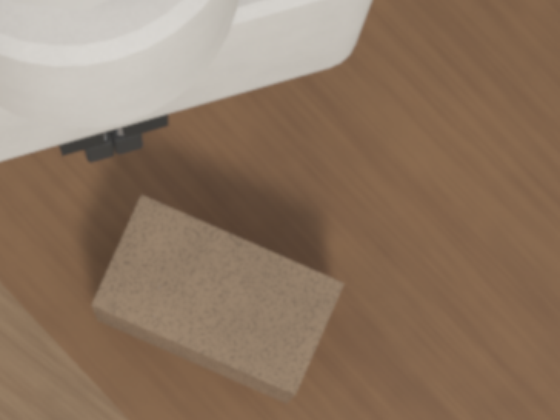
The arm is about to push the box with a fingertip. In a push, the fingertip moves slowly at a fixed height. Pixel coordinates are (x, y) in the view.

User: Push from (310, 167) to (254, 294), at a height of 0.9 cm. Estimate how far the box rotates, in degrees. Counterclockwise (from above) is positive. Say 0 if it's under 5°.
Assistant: -22
